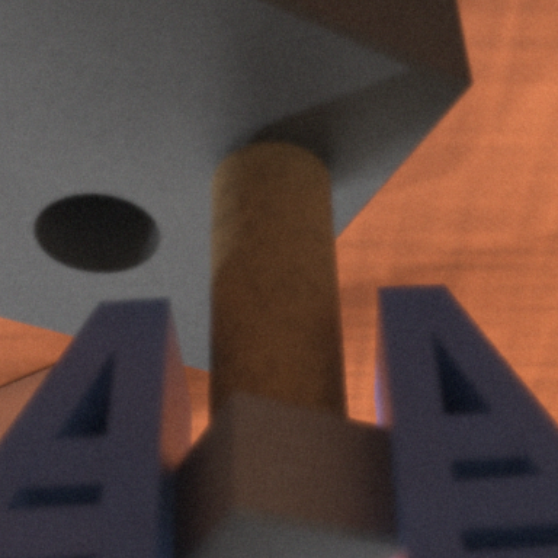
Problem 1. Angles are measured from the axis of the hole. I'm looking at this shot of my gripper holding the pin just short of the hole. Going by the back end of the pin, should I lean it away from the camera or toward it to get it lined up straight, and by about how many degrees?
Away from the camera, 2.0°
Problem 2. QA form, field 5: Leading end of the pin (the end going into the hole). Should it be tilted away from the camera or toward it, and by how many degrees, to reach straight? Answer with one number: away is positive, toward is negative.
-2.0°
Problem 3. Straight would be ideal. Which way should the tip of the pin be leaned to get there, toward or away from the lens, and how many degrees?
Toward the lens, 2.0°
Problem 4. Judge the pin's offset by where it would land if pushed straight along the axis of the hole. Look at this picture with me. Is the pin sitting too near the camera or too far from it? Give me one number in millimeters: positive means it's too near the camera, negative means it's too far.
+10 mm
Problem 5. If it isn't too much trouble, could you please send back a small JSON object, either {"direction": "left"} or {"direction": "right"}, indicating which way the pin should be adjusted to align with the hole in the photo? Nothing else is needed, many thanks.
{"direction": "left"}
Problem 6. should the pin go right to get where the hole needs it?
no
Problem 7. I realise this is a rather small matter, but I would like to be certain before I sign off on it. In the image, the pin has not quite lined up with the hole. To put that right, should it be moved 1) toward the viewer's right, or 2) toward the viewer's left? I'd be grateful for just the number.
2
